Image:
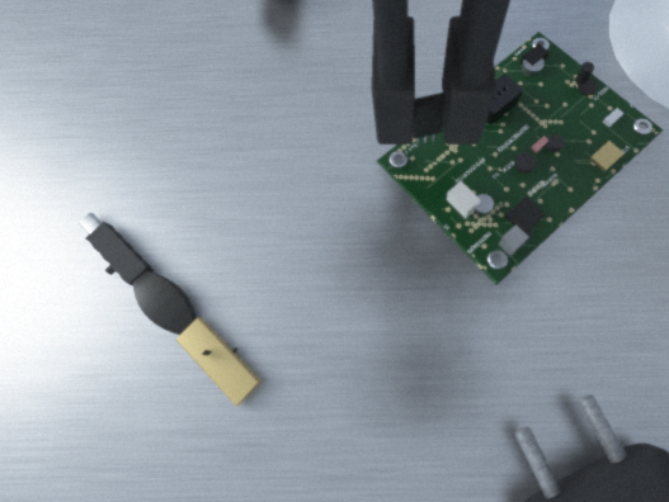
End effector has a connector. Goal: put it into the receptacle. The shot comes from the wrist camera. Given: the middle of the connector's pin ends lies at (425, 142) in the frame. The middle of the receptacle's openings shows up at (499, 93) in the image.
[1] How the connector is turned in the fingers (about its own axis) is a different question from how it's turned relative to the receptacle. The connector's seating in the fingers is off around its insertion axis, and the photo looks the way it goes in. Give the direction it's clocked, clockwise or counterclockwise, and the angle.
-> counterclockwise, 15.0°
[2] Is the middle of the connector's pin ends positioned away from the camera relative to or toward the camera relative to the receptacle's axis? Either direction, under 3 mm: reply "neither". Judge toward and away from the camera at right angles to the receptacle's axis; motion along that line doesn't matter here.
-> Toward
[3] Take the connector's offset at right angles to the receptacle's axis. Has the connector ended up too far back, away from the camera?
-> No
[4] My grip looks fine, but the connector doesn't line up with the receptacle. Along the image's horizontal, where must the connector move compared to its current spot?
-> To the right of it.
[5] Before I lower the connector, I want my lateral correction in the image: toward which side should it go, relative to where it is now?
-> The right.
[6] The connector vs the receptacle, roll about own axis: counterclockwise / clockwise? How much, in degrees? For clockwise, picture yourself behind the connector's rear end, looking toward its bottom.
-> Clockwise, 26.4 degrees
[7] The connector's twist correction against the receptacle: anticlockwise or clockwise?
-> The twist correction is anticlockwise.
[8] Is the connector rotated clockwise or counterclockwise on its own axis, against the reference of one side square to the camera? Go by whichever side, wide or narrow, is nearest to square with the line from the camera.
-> Counterclockwise
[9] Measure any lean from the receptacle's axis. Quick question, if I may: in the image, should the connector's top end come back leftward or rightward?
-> It should come back 1.9° leftward.
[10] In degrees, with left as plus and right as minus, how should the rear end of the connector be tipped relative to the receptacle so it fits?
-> +1.9°
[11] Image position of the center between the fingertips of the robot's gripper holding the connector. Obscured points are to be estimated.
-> (427, 110)
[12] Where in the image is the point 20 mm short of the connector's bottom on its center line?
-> (428, 105)
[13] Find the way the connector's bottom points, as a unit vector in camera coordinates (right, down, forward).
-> [0.00, 0.34, 0.94]
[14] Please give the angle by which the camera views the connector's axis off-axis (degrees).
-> 29.6 degrees
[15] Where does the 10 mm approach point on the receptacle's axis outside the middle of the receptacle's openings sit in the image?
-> (504, 74)
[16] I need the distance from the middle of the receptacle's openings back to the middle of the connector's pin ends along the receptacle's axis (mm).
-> 5 mm
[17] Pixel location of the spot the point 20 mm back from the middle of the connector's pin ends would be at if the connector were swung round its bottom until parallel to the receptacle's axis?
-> (426, 106)
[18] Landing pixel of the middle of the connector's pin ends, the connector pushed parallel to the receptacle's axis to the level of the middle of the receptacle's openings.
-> (425, 149)
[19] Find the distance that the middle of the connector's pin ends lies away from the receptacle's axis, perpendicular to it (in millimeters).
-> 33 mm
